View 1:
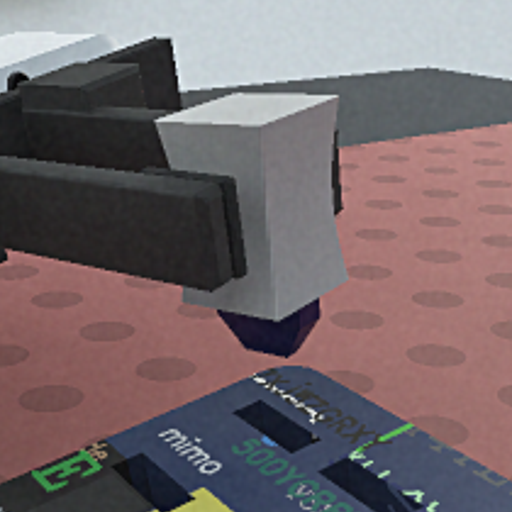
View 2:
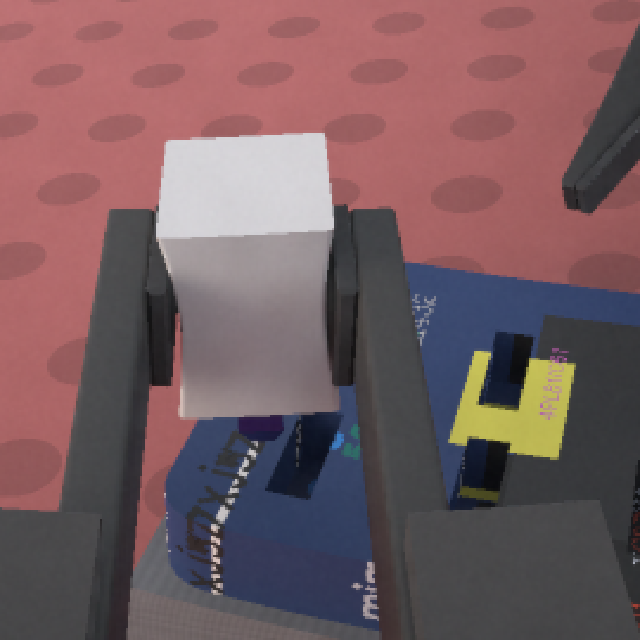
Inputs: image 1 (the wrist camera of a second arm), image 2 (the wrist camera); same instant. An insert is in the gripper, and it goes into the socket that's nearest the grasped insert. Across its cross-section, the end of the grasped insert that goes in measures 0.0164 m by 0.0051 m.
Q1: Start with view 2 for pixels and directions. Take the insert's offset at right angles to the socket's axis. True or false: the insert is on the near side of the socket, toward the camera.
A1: True
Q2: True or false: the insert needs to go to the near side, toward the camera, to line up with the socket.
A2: False
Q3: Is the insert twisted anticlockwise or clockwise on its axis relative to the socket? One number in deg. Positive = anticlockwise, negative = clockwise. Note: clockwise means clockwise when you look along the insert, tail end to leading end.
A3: 18
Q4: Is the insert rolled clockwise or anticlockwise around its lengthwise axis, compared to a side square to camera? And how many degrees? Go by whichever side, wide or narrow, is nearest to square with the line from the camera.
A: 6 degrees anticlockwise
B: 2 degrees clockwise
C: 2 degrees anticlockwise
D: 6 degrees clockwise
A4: B
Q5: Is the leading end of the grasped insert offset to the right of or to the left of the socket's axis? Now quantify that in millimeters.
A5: 5.4 mm left
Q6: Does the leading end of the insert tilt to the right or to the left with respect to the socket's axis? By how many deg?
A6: 4 degrees right
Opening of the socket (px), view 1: (275, 425)
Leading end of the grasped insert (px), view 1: (271, 350)
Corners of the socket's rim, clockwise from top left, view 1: (231, 412), (260, 399), (321, 439), (291, 453)
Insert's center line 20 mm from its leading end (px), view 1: (258, 223)
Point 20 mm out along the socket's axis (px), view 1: (260, 308)
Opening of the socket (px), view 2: (306, 451)
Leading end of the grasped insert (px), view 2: (263, 418)
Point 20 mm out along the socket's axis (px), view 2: (310, 336)
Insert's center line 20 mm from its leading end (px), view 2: (253, 296)
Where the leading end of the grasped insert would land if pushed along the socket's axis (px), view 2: (262, 471)
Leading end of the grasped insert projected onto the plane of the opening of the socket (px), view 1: (277, 403)
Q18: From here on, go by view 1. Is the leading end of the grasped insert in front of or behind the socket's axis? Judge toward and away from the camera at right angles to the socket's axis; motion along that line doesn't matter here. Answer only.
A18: Behind
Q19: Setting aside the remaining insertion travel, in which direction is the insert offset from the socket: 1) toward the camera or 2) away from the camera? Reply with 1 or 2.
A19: 2
